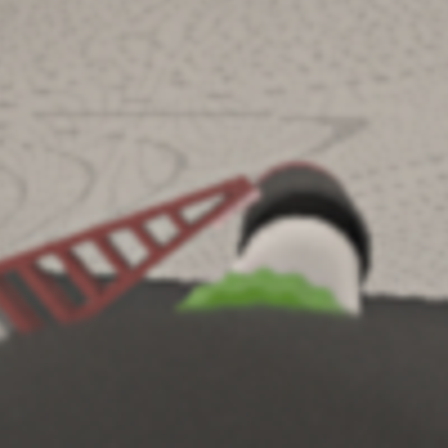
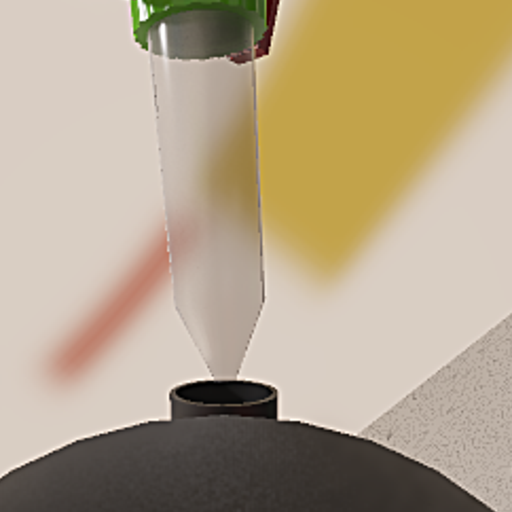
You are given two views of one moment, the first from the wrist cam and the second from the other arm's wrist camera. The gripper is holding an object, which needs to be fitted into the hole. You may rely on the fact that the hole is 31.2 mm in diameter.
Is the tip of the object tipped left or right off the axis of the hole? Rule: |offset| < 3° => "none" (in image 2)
Right
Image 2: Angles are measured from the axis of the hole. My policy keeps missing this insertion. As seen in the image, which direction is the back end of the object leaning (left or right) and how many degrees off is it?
Left, 4 degrees
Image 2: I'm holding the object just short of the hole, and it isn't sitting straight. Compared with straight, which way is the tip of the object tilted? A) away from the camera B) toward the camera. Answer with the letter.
A
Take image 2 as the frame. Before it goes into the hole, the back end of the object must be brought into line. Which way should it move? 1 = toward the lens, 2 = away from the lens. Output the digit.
2
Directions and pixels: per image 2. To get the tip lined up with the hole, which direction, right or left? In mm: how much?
0.4 mm left
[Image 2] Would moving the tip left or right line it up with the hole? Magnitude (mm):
0.4 mm left
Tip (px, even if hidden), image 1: (306, 256)
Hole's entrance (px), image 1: (305, 252)
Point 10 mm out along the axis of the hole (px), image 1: (307, 259)
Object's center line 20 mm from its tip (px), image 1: (300, 273)
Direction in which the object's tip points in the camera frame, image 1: [0.11, -0.16, 0.98]
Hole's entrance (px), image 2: (224, 391)
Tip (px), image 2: (225, 379)
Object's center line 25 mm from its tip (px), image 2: (219, 301)
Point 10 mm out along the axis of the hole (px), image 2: (223, 360)
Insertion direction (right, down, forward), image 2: [0.00, 0.98, 0.20]
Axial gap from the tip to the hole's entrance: 3.9 mm
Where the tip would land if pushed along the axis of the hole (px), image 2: (225, 391)
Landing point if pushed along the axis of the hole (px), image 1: (305, 253)
